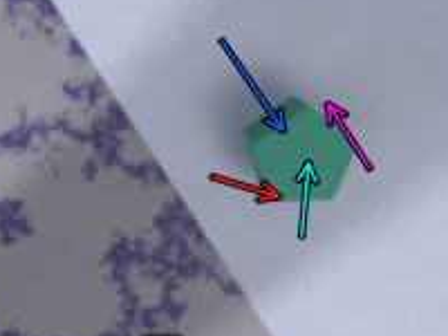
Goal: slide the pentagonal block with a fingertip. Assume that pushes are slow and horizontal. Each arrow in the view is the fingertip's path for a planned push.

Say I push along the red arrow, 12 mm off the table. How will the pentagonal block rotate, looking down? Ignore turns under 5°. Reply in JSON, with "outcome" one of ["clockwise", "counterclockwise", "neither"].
{"outcome": "counterclockwise"}

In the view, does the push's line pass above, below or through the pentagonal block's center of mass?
Below it

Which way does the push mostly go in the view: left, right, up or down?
right

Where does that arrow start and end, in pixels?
From (212, 177) to (278, 196)
